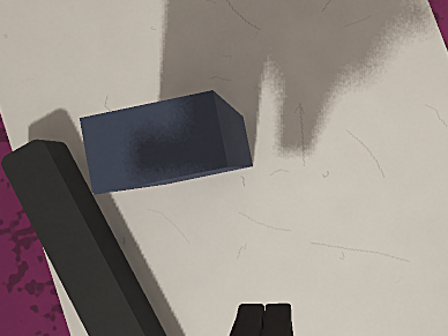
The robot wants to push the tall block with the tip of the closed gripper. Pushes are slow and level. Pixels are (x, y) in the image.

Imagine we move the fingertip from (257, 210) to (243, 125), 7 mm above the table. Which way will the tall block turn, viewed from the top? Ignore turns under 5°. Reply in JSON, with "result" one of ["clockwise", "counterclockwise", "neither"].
{"result": "counterclockwise"}
